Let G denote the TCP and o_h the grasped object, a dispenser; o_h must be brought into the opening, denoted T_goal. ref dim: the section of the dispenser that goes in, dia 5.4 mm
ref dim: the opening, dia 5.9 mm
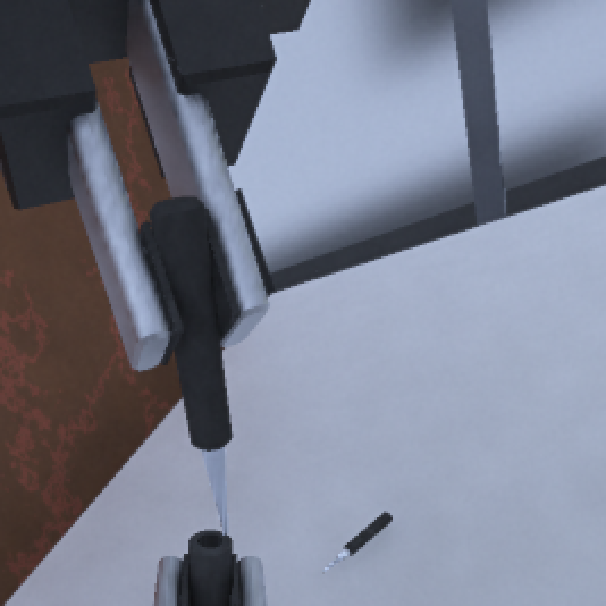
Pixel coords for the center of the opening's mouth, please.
(210, 541)

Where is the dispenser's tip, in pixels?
(225, 532)

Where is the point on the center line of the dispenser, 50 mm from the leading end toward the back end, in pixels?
(193, 320)

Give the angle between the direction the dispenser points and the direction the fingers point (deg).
35°

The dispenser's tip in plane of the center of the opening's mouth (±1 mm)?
Yes

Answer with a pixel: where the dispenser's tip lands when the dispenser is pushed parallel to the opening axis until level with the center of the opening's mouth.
(225, 533)

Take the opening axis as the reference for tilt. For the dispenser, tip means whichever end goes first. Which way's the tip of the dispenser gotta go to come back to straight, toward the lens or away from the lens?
Toward

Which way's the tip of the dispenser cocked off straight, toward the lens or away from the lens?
Away

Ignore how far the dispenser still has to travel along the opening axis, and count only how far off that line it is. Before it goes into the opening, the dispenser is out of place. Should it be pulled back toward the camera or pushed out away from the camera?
Pulled back

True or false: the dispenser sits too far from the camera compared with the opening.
True

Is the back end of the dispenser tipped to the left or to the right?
left

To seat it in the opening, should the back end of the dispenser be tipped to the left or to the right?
right

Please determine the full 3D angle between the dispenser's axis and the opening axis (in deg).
10°
